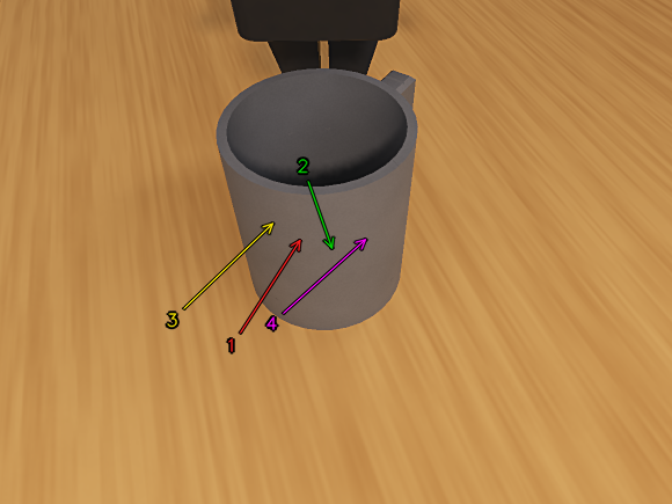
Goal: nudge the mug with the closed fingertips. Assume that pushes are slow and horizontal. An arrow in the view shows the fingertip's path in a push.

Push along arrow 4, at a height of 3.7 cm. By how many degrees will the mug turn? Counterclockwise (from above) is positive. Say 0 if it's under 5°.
24
